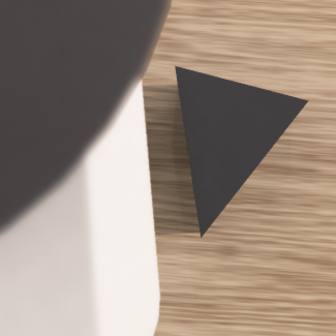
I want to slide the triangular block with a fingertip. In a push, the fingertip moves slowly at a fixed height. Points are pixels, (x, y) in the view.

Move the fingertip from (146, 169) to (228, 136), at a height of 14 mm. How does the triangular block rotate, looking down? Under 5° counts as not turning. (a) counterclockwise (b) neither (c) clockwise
b
